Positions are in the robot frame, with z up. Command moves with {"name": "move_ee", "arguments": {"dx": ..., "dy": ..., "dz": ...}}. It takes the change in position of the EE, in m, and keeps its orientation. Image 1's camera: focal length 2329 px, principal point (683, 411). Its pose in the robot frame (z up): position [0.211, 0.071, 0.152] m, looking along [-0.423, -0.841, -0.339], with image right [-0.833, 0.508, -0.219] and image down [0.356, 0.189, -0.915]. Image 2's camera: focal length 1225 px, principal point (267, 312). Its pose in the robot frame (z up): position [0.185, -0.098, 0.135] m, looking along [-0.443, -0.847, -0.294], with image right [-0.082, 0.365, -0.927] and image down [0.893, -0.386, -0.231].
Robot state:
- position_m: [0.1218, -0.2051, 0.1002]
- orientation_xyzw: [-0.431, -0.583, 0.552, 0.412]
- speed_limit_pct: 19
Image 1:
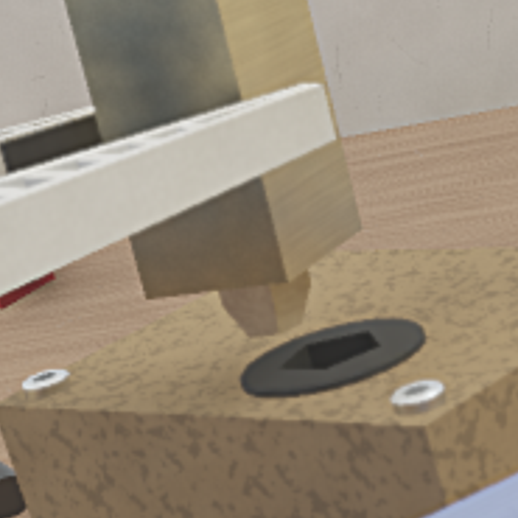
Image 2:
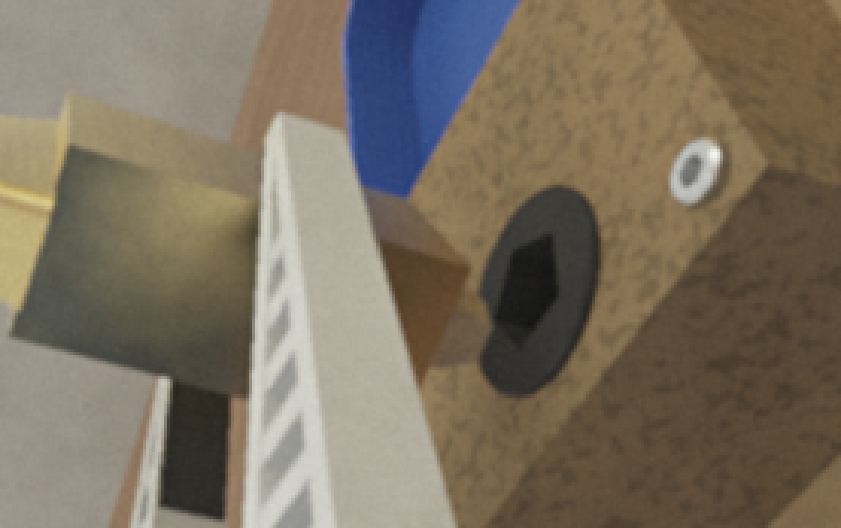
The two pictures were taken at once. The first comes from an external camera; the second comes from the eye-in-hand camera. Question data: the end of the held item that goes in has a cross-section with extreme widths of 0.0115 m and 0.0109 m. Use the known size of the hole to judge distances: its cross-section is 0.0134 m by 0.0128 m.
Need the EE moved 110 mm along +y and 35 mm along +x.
{"name": "move_ee", "arguments": {"dx": 0.0350, "dy": 0.1100, "dz": 0.0000}}
